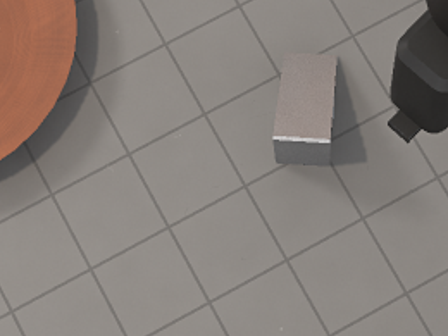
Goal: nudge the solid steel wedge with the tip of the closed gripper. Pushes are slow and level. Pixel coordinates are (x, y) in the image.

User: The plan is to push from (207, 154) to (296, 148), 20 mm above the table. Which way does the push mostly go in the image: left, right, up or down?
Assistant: right

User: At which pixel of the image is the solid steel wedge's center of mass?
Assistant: (305, 117)

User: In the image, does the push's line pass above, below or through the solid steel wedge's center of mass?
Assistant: Below it

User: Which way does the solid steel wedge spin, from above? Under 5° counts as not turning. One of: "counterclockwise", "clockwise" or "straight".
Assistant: counterclockwise
